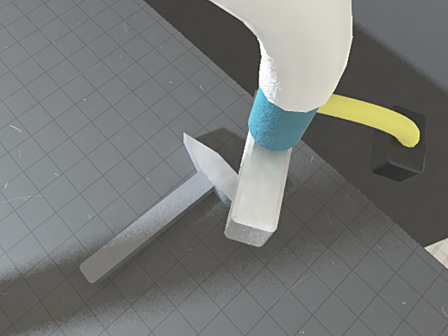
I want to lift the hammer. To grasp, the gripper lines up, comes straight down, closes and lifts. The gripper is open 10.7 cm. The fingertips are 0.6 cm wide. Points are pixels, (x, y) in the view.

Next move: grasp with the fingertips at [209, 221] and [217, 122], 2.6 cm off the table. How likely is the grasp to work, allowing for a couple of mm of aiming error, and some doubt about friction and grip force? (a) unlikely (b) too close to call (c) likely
a
